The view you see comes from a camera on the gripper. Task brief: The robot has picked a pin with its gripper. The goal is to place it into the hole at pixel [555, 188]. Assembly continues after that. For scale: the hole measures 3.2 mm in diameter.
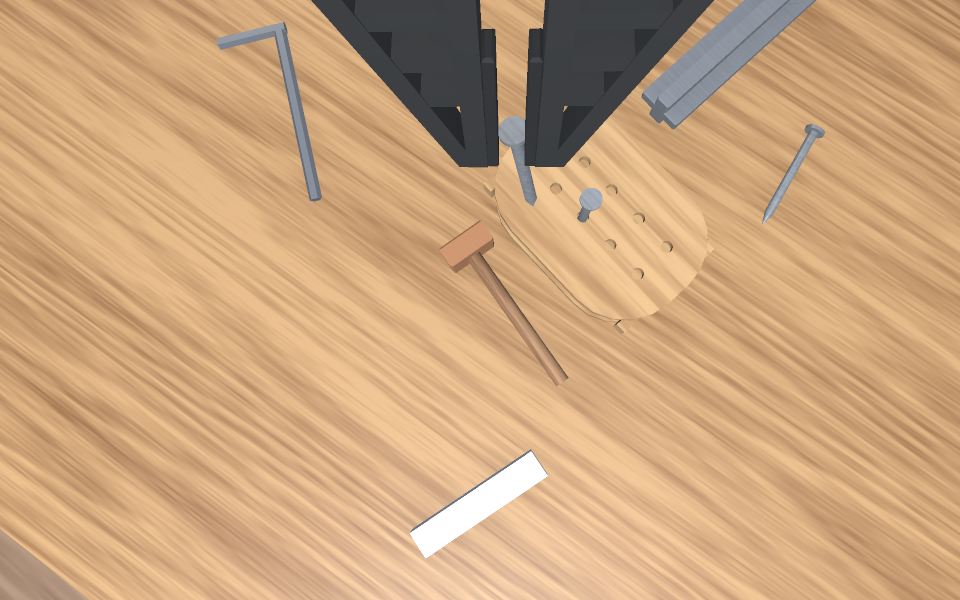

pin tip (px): (532, 205)
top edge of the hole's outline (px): (555, 182)
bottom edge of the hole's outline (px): (556, 194)
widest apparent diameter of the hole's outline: 12 px
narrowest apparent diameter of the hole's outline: 12 px
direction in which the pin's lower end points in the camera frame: [0.17, 0.29, 0.94]
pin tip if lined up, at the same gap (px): (568, 139)
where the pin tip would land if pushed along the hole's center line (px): (528, 240)
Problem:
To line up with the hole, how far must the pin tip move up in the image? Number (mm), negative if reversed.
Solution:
13.9
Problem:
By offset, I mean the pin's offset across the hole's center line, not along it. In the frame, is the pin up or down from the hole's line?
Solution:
It's down from the line in the frame.
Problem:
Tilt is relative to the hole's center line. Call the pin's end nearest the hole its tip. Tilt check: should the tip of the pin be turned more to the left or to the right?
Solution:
left
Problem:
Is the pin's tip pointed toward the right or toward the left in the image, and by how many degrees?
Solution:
Toward the right, 7.5°
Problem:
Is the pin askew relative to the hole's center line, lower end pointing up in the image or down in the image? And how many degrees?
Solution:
down, 11.5°
